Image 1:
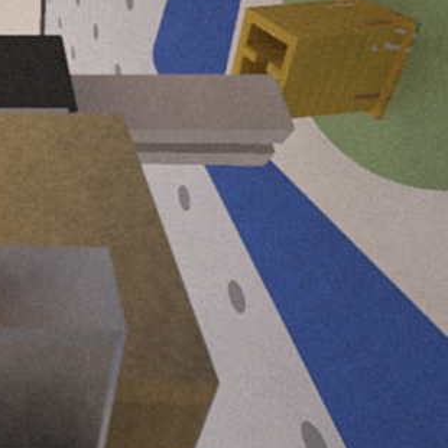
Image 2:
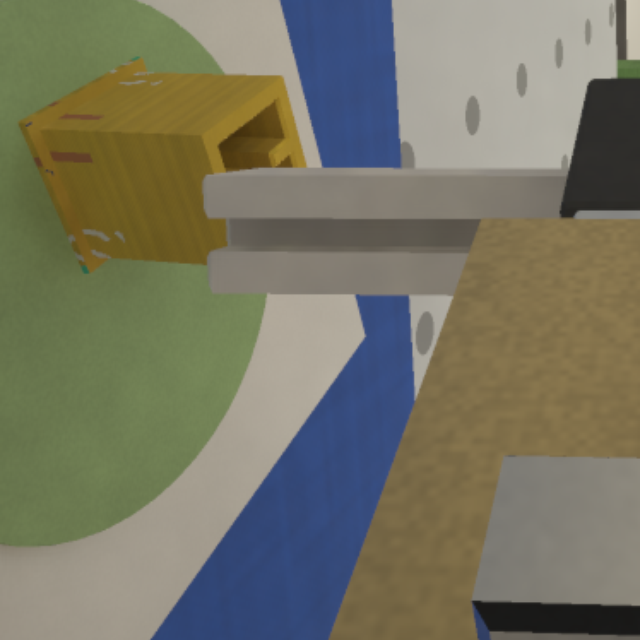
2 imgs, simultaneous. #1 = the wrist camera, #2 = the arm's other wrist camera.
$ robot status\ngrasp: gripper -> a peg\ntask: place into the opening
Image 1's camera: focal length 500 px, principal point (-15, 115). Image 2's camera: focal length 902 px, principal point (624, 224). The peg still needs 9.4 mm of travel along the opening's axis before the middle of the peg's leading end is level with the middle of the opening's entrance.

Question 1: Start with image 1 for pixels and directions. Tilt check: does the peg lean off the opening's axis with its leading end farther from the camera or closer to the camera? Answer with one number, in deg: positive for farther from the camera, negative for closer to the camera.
-6
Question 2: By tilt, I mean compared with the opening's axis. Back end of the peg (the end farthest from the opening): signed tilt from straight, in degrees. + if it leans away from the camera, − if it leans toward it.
6°
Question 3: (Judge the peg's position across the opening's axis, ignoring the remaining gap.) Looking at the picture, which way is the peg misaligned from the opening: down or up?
Down
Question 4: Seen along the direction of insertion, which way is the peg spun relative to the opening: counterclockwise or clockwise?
It's spun clockwise.
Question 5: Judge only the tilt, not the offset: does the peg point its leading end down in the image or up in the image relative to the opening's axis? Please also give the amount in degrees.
6 degrees down
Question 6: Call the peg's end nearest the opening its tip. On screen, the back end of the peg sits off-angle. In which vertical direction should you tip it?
Down
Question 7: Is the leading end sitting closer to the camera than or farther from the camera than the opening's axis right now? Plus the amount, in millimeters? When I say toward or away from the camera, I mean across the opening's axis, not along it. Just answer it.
18 mm closer
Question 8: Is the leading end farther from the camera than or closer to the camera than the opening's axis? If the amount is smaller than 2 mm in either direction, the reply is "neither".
closer
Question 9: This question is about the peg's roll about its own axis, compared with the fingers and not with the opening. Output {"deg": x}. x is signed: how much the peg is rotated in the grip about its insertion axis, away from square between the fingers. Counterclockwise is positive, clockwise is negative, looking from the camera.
{"deg": -24}
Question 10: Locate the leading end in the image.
(273, 120)
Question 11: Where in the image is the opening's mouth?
(259, 62)
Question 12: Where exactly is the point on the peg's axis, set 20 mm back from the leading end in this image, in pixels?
(185, 120)
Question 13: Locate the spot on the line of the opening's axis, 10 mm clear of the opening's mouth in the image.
(223, 65)
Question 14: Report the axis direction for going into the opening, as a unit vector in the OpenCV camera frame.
[0.99, -0.10, 0.06]
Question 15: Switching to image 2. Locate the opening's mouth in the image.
(264, 169)
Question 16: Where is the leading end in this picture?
(230, 227)
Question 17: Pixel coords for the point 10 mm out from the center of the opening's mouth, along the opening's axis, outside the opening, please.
(320, 172)
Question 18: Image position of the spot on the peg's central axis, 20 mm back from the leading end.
(374, 227)
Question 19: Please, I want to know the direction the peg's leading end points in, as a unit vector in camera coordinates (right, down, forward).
[-1.00, -0.01, 0.06]
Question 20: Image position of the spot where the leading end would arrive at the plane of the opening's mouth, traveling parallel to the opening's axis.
(169, 223)
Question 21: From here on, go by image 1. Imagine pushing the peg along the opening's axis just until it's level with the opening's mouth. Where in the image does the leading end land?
(311, 116)
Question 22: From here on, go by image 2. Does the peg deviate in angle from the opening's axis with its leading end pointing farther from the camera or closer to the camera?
closer
